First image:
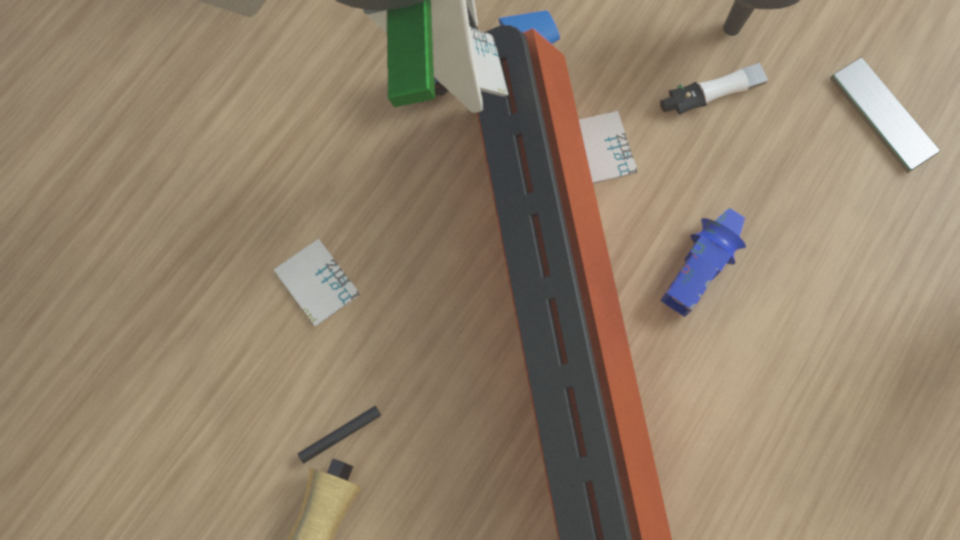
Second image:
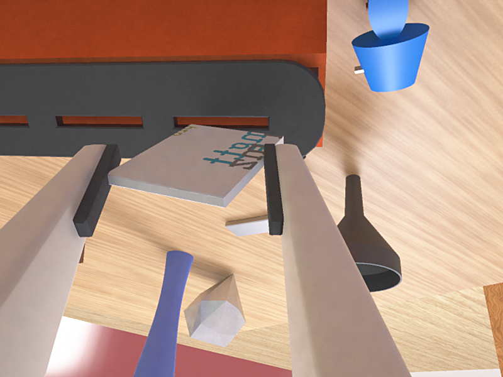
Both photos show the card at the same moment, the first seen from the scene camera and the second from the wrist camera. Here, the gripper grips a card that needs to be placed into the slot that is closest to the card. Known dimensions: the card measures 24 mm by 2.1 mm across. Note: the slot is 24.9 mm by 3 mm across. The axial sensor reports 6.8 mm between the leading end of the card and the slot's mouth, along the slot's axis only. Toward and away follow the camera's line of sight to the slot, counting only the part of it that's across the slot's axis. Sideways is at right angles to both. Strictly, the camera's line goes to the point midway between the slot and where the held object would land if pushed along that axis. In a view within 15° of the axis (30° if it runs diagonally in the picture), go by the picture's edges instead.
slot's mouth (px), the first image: [507, 85]
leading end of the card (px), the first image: [498, 66]
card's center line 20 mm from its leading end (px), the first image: [476, 58]
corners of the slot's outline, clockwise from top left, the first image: [498, 58], [505, 55], [516, 112], [510, 114]
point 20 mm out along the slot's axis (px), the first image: [483, 67]
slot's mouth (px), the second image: [219, 123]
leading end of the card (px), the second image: [236, 133]
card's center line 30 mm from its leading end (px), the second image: [167, 185]
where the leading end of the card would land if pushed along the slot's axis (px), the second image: [240, 125]
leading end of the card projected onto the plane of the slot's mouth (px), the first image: [506, 72]
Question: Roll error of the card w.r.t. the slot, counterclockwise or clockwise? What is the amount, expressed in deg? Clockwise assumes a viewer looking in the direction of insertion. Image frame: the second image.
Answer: clockwise, 2 degrees
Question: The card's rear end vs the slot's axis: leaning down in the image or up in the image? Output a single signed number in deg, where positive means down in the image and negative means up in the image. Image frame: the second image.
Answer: 1
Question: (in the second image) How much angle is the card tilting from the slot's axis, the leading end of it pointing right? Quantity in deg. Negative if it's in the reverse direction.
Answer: 13
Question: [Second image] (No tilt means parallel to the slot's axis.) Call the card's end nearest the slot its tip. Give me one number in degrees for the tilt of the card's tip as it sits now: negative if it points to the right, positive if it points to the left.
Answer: -13°
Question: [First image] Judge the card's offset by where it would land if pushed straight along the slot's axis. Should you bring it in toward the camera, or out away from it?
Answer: In toward the camera
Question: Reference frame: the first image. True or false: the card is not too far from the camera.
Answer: False
